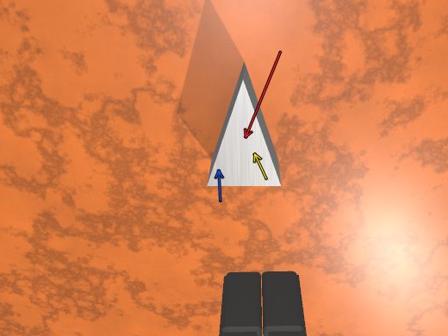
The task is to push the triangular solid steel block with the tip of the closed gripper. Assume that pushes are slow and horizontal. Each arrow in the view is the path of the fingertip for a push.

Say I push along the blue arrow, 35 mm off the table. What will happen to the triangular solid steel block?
It slides, and turns clockwise by about 10° (seen from above).
